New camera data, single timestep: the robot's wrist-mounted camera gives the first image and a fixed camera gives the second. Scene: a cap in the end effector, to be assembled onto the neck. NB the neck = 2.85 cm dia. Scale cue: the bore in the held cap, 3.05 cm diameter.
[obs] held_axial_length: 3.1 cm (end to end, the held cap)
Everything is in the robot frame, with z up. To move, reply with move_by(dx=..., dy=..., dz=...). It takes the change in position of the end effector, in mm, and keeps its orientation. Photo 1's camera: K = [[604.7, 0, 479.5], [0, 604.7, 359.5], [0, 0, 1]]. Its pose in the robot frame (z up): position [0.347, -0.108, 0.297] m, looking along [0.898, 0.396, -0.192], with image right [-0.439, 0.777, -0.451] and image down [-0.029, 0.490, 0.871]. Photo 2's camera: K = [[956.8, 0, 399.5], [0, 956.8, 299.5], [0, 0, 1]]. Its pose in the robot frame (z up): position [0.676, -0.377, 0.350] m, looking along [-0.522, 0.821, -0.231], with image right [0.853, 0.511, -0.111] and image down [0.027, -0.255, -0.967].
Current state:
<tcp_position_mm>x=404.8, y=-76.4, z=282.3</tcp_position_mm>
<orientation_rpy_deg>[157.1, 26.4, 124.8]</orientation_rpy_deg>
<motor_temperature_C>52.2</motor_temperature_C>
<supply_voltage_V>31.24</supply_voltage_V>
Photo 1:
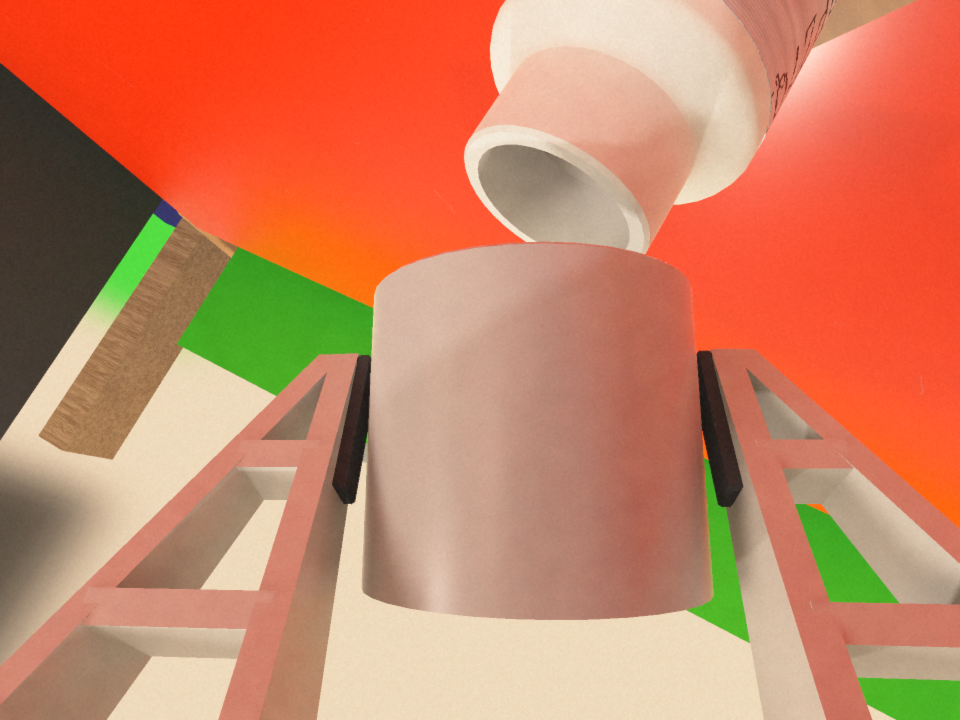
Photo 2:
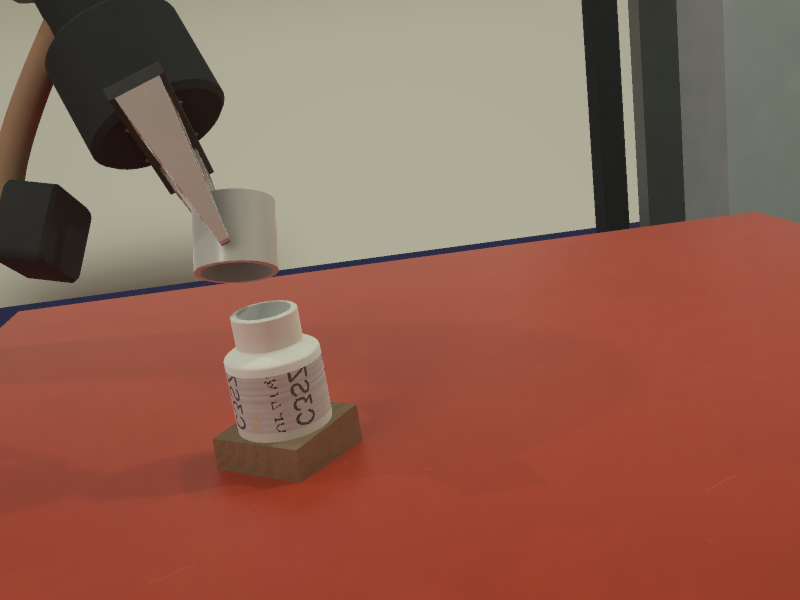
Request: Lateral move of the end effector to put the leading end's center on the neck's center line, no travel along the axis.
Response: move_by(dx=10.3, dy=0.1, dz=0.0)
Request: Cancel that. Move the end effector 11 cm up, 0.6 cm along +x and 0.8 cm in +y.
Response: move_by(dx=6.0, dy=8.0, dz=110.0)
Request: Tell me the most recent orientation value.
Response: [157.1, 26.4, 124.8]
